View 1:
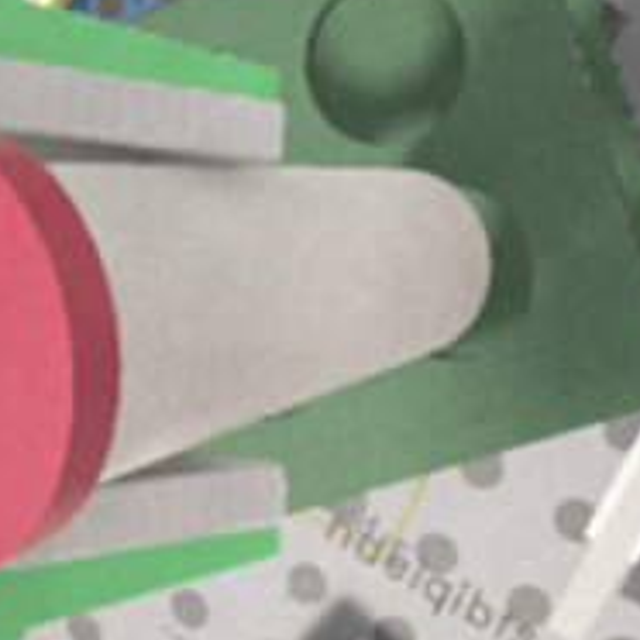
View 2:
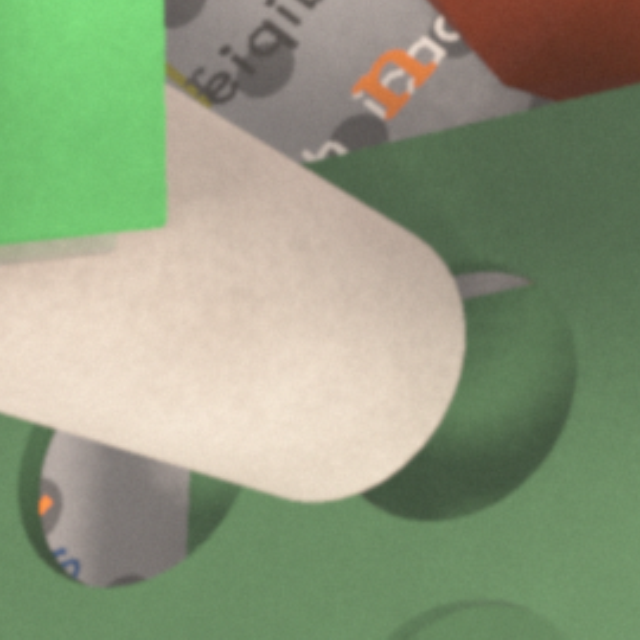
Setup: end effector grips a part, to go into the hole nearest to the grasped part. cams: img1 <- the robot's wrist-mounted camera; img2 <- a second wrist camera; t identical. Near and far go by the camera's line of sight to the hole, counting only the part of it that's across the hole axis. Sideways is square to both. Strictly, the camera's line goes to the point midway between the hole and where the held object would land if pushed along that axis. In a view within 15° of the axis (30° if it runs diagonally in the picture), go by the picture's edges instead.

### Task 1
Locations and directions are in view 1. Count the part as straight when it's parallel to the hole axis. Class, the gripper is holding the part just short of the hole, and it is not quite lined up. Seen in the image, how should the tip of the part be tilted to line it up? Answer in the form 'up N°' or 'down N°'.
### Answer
up 3.8°
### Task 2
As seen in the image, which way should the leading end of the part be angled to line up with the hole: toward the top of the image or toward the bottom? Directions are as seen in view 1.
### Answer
top
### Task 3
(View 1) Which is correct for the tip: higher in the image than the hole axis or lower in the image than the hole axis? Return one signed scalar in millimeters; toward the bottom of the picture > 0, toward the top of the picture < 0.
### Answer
-4.0
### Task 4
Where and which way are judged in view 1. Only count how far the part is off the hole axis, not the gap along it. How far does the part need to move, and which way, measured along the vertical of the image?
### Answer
4.0 mm toward the bottom
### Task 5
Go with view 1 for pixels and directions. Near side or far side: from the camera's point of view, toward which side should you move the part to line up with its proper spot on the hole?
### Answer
Near side
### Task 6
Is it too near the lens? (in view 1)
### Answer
No
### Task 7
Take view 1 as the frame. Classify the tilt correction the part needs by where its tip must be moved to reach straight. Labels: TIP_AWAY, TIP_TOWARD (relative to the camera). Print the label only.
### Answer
TIP_AWAY
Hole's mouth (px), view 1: (449, 274)
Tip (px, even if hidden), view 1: (405, 262)
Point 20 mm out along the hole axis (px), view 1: (412, 290)
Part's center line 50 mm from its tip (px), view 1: (239, 292)
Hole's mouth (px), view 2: (450, 386)
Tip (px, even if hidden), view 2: (341, 359)
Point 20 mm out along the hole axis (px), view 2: (357, 323)
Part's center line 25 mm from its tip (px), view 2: (176, 285)
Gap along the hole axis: 15.5 mm
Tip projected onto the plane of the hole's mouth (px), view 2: (414, 405)
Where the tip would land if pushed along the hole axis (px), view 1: (434, 251)
